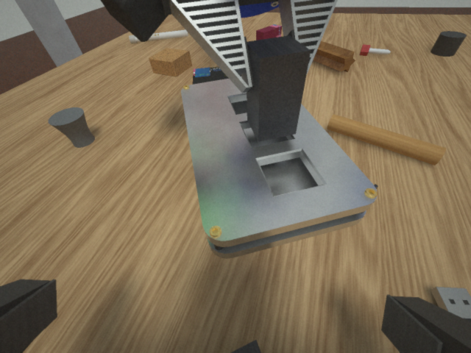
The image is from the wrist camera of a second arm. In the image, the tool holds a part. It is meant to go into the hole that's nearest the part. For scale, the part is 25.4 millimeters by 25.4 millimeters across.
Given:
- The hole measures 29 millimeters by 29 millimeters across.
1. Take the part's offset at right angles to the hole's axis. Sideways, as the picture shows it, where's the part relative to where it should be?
Too far right

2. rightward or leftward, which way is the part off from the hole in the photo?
rightward

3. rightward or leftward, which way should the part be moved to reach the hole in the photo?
leftward

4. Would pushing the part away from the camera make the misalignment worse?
No

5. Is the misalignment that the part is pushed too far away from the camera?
No

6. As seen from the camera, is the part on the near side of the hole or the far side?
near
